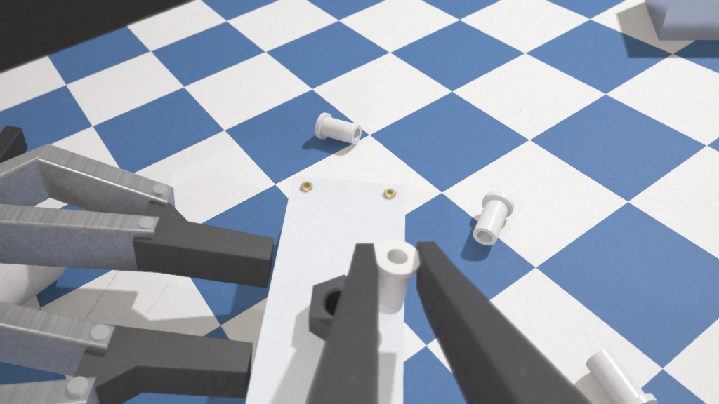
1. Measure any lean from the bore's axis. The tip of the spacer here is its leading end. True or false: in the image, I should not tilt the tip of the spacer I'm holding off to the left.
True
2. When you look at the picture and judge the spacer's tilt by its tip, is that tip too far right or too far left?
The tip is too far left.
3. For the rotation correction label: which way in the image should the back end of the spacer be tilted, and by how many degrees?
Left, 3°
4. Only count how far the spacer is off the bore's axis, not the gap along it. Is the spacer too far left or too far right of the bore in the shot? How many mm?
Right, 12.6 mm
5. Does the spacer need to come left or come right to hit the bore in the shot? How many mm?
Left, 12.6 mm
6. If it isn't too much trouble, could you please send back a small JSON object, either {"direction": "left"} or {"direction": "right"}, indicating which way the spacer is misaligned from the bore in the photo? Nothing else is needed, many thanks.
{"direction": "right"}
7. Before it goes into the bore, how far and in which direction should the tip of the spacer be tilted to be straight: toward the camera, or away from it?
5° away from the camera
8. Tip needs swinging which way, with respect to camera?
Away from the camera.
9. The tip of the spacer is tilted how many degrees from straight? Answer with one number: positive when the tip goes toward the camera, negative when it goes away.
+5°
